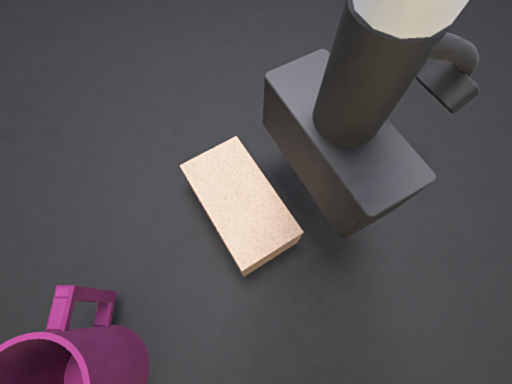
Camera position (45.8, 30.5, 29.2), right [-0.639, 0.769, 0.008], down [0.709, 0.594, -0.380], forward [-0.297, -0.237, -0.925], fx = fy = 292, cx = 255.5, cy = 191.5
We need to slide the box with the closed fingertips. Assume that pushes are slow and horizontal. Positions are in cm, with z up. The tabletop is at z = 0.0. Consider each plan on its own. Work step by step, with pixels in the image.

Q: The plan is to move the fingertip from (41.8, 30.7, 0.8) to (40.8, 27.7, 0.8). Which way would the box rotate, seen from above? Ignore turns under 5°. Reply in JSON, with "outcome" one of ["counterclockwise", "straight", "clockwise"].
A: Center of mass: (239, 205)
Path: (283, 277) to (265, 249)
The line of the push goes through the center of mass.
That leaves almost no lever to turn it.
Answer: {"outcome": "straight"}

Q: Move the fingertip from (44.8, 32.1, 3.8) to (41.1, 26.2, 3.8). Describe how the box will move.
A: Center of mass: (239, 205)
Path: (277, 315) to (251, 233)
The line of the push goes through the center of mass.
That leaves almost no lever to turn it.
Answer: It slides along with almost no turn.

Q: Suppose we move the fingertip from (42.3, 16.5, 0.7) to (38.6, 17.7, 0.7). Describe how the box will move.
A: Center of mass: (239, 205)
Path: (173, 192) to (206, 174)
Looking along the push, its line passes 5.4 cm left of the center of mass.
Pushing on the left turns it clockwise.
Answer: It slides, and turns clockwise by about 20° (seen from above).
